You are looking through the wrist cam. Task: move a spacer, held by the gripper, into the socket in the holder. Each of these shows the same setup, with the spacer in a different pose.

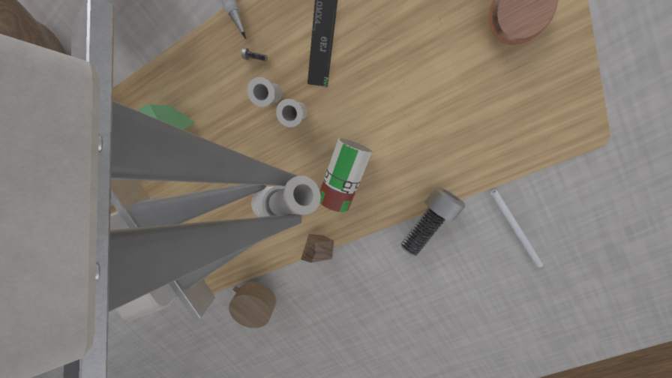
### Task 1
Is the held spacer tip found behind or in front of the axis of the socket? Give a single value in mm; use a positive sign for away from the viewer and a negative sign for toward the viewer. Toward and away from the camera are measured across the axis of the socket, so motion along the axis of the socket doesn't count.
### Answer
0
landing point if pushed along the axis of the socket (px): (280, 203)

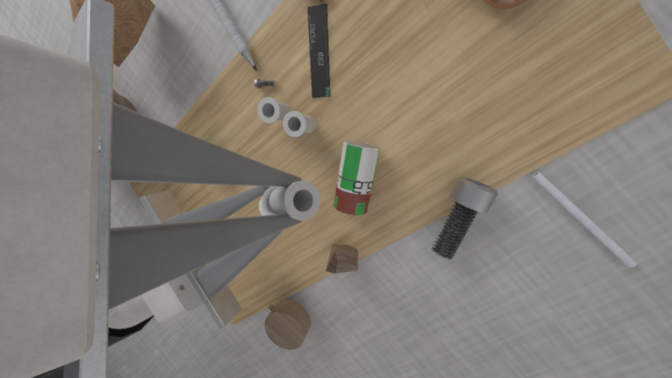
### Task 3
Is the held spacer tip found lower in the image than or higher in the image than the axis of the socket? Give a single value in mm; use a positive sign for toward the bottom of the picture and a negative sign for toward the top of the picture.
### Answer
0
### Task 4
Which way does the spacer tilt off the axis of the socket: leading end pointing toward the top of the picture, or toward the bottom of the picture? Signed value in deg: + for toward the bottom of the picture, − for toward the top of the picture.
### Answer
-8.5
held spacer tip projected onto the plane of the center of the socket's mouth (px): (279, 201)

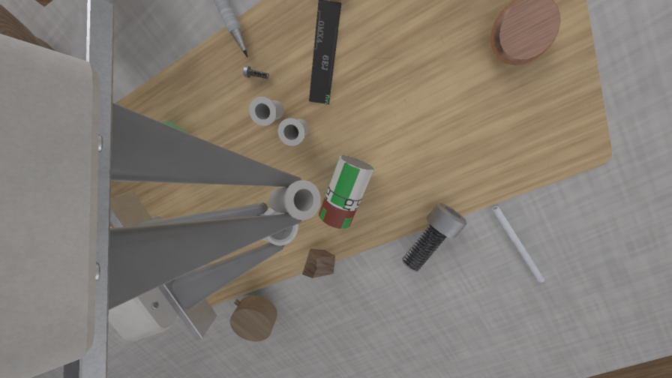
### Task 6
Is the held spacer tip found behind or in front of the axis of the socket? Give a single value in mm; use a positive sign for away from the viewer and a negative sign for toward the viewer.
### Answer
-4
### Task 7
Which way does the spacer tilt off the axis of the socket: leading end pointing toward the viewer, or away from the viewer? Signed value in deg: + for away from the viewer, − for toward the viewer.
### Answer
-0.6
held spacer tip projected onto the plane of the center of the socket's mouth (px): (280, 200)

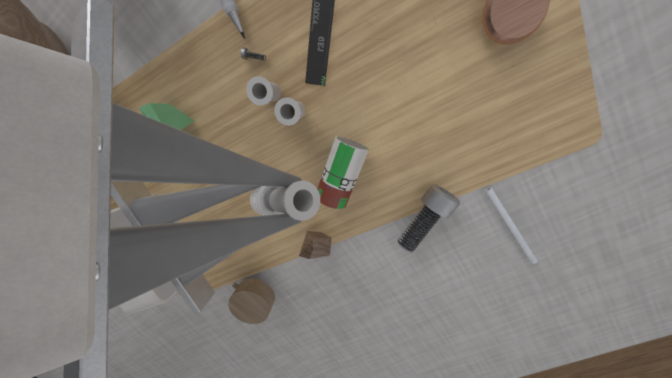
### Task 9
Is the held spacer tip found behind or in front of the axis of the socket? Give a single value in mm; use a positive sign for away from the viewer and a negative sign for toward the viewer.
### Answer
0
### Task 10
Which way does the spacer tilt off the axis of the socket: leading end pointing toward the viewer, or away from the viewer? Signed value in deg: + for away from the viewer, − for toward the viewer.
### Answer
0.0
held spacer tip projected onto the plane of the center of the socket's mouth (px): (277, 199)
